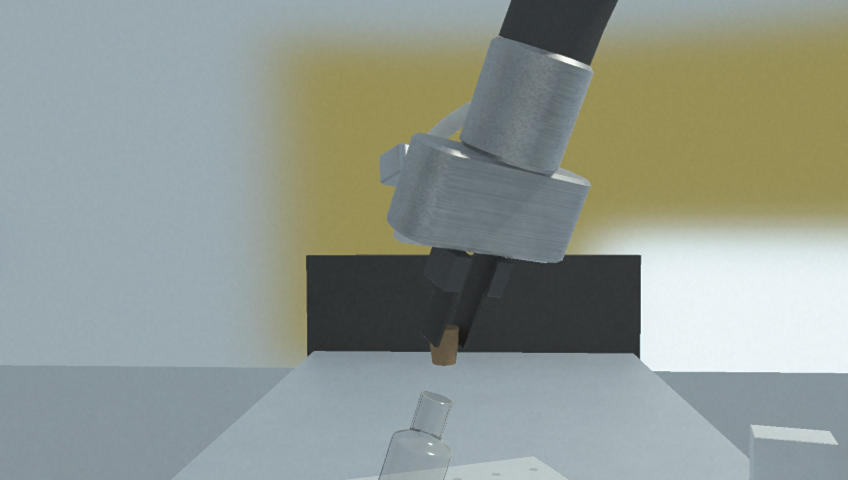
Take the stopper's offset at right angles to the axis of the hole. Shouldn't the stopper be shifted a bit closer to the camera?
Yes
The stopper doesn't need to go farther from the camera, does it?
No, it doesn't.
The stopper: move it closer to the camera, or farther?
Closer
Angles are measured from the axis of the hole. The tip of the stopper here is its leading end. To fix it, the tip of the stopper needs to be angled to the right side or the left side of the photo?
It needs to be angled to the left side.
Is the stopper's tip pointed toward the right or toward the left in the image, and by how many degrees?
Toward the right, 17.5°
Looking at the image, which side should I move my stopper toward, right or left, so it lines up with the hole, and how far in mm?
Right, 2.8 mm
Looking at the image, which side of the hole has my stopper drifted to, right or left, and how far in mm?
Left, 2.8 mm
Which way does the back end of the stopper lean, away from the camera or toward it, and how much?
Toward the camera, 3.4 degrees.
